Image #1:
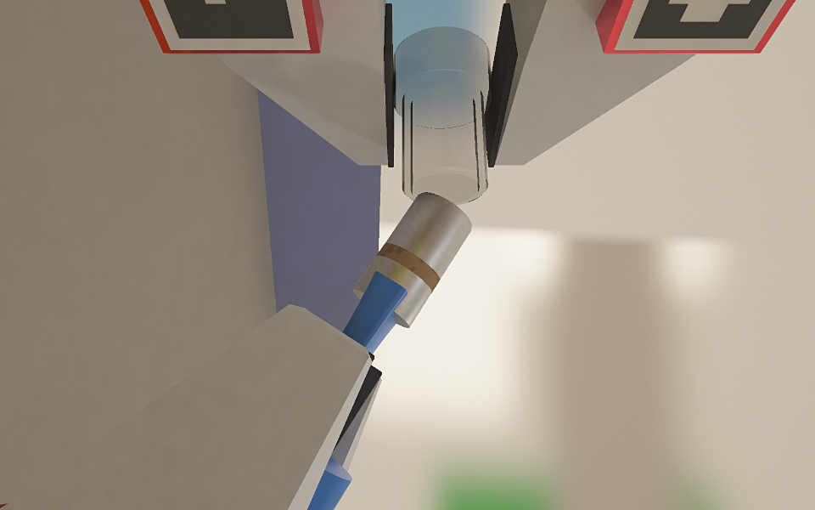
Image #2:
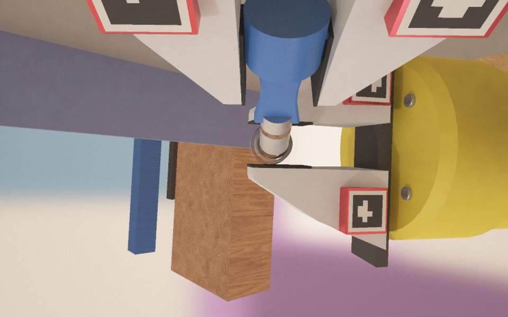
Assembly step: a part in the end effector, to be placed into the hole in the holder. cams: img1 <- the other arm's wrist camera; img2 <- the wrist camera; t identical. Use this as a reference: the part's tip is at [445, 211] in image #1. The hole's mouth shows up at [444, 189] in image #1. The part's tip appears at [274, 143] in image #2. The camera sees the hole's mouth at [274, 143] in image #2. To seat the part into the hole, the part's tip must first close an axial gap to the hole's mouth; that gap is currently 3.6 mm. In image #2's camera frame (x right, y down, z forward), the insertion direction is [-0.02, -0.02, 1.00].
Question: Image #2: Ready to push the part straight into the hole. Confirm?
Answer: No. Tilt the part's rear end 32.6° down in the image, pivoting on its tip. Then slide it straight in.
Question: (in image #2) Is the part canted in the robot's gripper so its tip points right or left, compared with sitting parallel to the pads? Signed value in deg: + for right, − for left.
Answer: 0.0
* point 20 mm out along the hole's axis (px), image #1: [448, 317]
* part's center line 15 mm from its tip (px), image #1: [391, 293]
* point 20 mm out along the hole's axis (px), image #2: [279, 142]
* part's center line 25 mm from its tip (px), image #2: [278, 93]
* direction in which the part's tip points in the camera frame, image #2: [0.00, 0.52, 0.85]
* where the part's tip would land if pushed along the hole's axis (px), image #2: [273, 143]
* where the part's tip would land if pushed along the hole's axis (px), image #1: [444, 190]
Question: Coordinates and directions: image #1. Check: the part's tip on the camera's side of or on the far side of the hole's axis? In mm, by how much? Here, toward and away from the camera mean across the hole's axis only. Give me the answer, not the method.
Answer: 0.3 mm to the far side
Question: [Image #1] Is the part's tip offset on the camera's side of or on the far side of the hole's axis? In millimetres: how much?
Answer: 0.3 mm to the far side
